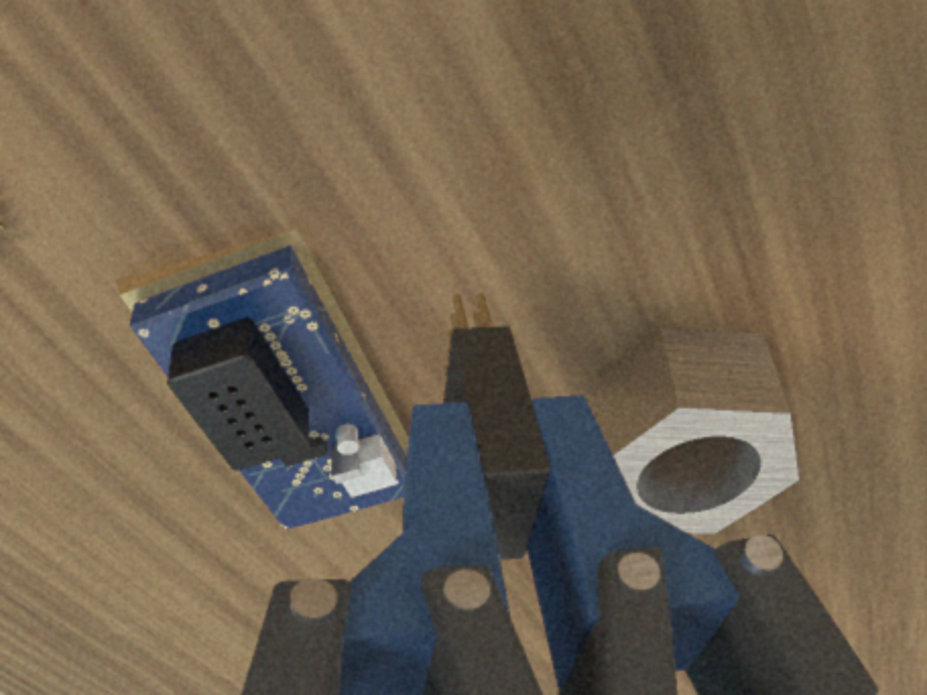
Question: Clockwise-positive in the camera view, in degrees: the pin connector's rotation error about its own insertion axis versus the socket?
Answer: 22°
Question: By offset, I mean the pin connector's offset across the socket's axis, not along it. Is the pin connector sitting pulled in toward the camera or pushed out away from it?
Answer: Pulled in toward the camera, 23.0 mm.
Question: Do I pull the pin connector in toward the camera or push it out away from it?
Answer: Push it out away from the camera, 23.0 mm.
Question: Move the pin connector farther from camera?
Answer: Yes
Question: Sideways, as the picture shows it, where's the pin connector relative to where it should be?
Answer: Too far right
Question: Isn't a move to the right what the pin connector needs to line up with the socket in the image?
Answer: No
